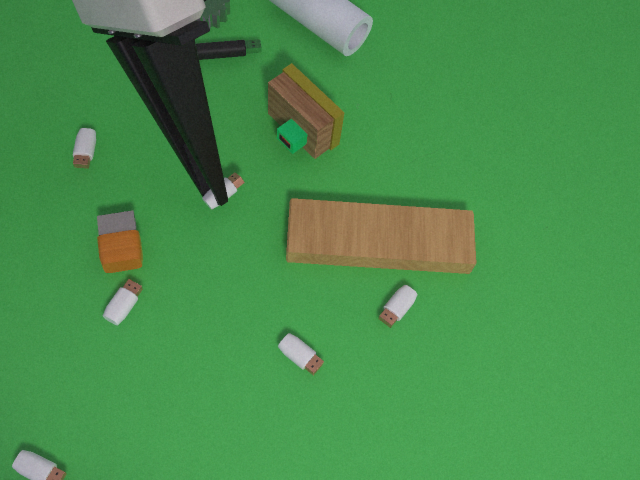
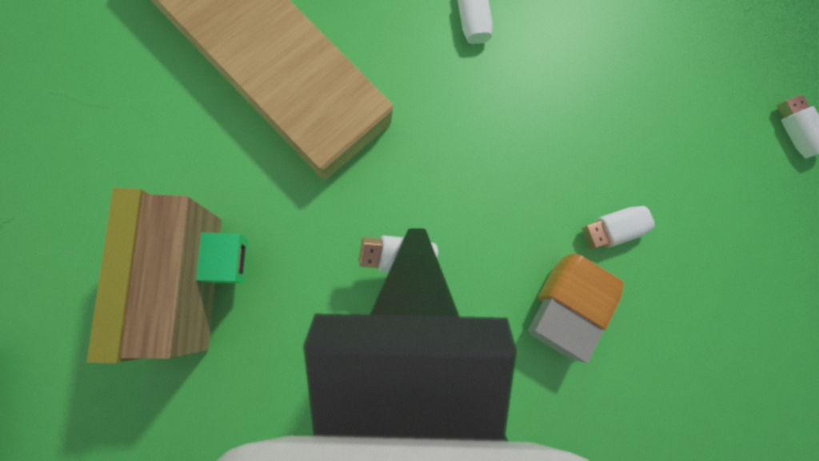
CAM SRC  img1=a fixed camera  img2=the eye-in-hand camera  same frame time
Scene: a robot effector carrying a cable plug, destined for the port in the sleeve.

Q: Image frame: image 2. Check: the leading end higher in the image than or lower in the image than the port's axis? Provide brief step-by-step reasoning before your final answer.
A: Leading end at [360, 251], port at [242, 259]
Gap along the axis ≈ 44.0 mm
Pushed straight in, it lands at [240, 247]
Its miss has a component of 11.7 px toward the top of the picture
Scale that way ≈ 2.71 px/mm
Offset = 11.7 / 2.71 = 4.3 mm
=> higher

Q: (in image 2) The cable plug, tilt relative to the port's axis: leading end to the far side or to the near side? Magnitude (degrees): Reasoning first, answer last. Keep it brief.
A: If it were straight, the cable plug would be seen about 89° from end-on
It's seen about 99° from end-on
Its rear end leans 99 - 89 = 10° to the far side, so its leading end points to the near side
=> 10 degrees to the near side

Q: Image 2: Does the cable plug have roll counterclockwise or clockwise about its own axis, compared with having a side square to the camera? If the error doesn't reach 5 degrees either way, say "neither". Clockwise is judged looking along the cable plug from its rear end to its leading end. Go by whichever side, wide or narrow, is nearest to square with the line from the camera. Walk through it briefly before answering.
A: Across its leading end, its midline runs from [358, 263] to [363, 239]
Square to the camera, that would run from [359, 265] to [362, 238]
So it's rolled about 28° counterclockwise
=> counterclockwise

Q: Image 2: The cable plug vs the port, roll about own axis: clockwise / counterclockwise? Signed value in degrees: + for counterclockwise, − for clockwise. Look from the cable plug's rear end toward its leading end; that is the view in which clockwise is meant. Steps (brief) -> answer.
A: Across its leading end, its midline runs from [358, 263] to [363, 239]
Matched to the port, that would run from [360, 265] to [361, 238]
So it's rolled about 36° counterclockwise
=> 36

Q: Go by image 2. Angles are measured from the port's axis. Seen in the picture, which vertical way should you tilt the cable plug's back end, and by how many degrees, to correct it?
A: Up, 3°

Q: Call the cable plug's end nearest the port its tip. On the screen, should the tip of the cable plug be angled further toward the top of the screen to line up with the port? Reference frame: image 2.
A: No

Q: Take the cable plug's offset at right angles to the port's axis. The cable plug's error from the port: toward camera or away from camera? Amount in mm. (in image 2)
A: Toward camera, 2.9 mm.

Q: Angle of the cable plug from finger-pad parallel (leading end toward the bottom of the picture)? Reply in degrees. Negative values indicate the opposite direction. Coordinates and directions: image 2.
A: -11
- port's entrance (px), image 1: [284, 141]
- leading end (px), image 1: [239, 177]
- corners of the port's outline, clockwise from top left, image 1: [279, 133], [290, 143], [289, 149], [279, 139]
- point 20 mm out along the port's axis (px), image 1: [263, 156]
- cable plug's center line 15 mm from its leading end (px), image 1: [222, 191]
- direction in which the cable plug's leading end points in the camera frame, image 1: [0.75, -0.63, 0.17]
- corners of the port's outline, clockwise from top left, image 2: [241, 243], [245, 246], [242, 274], [238, 273]
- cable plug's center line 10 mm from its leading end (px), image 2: [386, 254]
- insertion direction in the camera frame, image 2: [-1.00, -0.04, -0.09]
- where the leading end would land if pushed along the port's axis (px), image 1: [288, 142]
